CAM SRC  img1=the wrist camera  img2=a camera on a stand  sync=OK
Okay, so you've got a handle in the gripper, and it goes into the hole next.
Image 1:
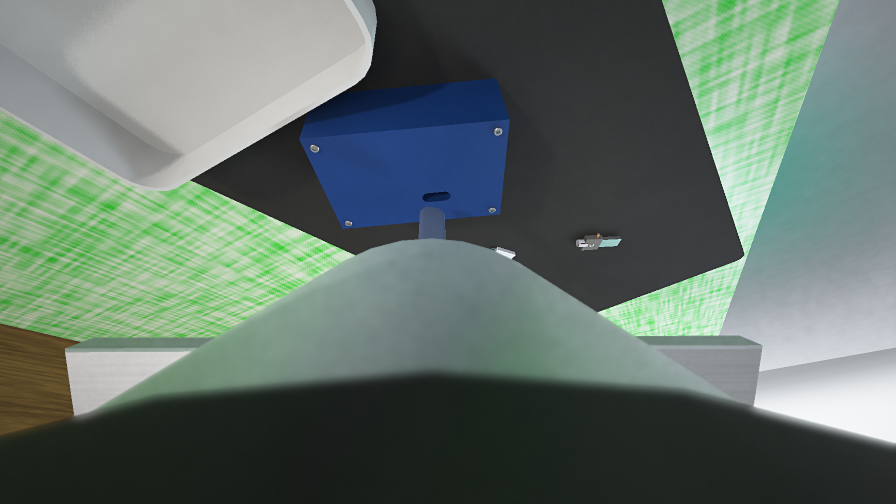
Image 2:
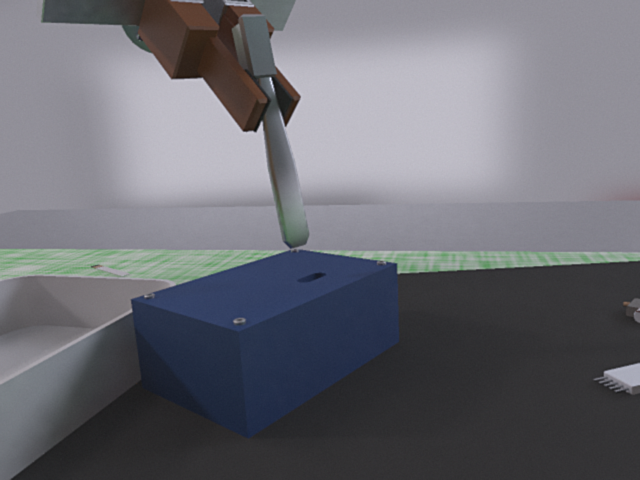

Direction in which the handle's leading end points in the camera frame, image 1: [-0.03, -0.71, 0.71]
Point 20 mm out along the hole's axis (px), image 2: [309, 233]
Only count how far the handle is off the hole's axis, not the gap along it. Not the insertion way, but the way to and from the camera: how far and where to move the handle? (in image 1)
5 mm farther from the camera
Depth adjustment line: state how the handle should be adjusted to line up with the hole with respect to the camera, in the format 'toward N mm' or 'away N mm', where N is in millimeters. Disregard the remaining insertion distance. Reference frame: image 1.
away 5 mm
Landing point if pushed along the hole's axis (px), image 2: [300, 277]
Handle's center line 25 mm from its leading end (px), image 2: [286, 191]
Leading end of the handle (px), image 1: [432, 209]
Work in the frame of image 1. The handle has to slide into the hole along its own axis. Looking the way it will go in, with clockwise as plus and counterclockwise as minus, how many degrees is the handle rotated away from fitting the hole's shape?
+16°
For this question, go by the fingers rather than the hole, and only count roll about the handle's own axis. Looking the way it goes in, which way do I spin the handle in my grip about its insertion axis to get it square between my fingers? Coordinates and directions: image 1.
Counterclockwise
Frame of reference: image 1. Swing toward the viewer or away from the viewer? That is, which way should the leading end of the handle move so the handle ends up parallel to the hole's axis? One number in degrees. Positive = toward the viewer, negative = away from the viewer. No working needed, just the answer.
8
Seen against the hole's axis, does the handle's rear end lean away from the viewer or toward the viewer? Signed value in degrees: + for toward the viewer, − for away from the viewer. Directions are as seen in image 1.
8
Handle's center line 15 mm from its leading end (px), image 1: [432, 226]
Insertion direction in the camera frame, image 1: [-0.07, -0.80, 0.59]
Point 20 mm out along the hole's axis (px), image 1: [438, 222]
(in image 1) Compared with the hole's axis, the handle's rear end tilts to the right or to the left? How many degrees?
2 deg left
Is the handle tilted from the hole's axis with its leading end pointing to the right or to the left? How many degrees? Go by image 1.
2 deg right
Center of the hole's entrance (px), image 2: [311, 277]
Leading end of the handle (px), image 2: [298, 246]
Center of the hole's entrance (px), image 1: [436, 196]
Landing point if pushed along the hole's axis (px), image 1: [431, 191]
